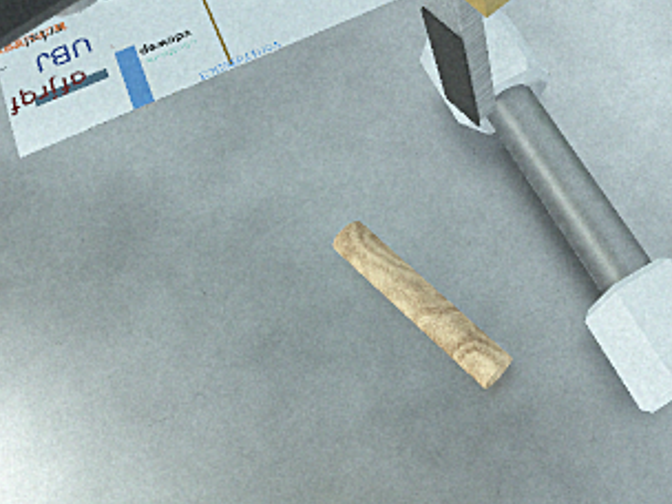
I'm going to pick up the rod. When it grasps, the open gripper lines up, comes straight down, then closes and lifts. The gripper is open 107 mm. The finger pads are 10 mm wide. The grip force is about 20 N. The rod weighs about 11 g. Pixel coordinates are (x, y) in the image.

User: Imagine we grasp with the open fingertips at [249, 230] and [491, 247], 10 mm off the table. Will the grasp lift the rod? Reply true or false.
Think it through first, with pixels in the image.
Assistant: Way in: clear.
The fingers overlap it by 6 mm from their tips.
They meet a corner or a slope.
That's too steep for friction to hold.
Answer: false
